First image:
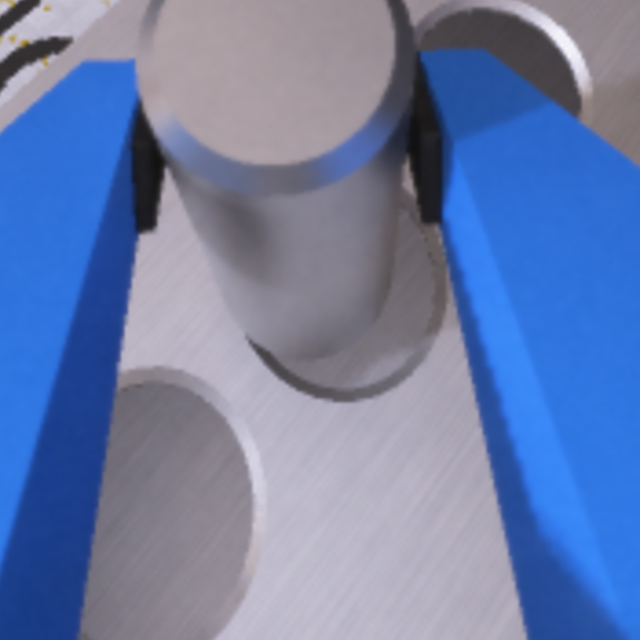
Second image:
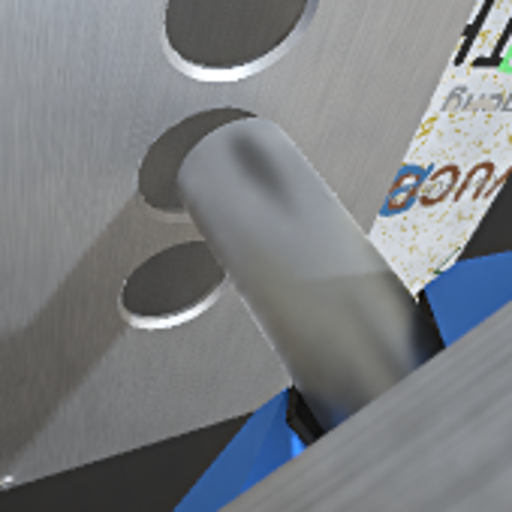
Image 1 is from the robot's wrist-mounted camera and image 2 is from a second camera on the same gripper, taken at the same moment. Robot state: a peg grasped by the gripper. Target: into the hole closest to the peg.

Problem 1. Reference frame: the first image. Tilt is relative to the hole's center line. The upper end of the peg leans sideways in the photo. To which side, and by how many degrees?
Left, 2°
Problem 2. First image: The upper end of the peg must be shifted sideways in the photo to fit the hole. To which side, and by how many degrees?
Right, 2°
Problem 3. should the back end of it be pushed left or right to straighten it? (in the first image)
right
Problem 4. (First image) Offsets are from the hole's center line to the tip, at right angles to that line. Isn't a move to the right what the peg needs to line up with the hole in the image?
Yes
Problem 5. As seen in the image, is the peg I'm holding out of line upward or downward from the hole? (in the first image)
upward
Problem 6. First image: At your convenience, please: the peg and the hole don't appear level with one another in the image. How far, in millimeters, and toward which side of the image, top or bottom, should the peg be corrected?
Toward the bottom, 1 mm
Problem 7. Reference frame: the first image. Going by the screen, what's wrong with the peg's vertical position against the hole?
It's high
